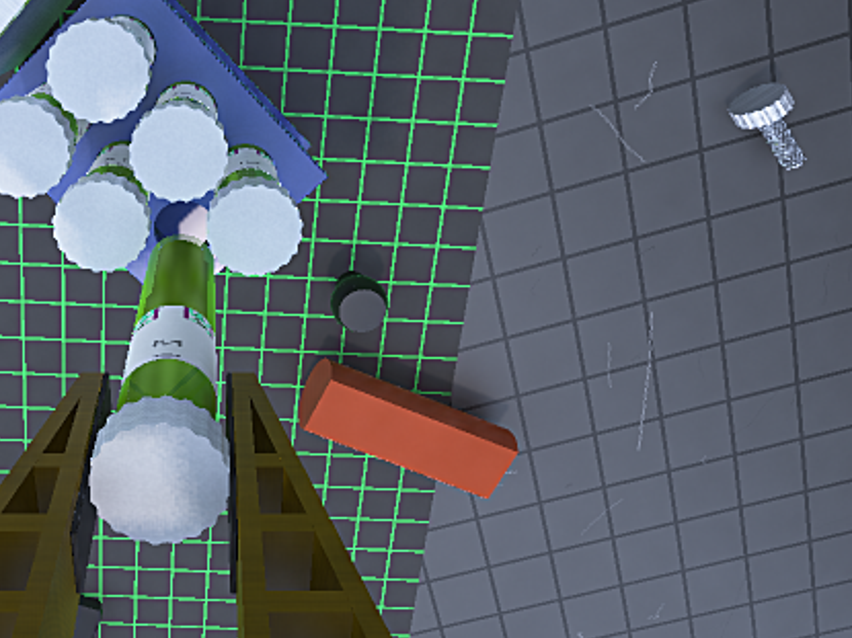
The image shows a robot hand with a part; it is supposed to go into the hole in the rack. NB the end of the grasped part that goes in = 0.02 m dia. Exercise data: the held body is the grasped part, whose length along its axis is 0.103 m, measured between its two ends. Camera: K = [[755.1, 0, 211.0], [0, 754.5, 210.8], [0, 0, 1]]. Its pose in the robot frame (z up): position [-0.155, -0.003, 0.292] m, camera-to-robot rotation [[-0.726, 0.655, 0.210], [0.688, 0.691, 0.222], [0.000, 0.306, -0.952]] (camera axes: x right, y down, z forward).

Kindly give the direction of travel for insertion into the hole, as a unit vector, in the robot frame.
[0.00, 0.00, -1.00]
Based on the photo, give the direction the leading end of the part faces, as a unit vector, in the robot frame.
[0.00, 0.00, -1.00]
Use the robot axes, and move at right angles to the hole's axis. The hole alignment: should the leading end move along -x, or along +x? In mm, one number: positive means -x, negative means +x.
+1
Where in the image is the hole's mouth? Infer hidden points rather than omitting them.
(184, 229)
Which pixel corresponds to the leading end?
(181, 264)
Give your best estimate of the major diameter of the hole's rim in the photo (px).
61 px
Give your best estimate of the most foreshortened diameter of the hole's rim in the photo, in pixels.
57 px
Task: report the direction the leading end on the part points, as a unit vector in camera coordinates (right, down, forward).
[0.00, -0.31, 0.95]
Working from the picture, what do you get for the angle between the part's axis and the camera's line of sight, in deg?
22 deg
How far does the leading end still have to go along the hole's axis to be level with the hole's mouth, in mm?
29 mm
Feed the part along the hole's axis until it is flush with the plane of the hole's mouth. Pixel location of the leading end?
(184, 232)
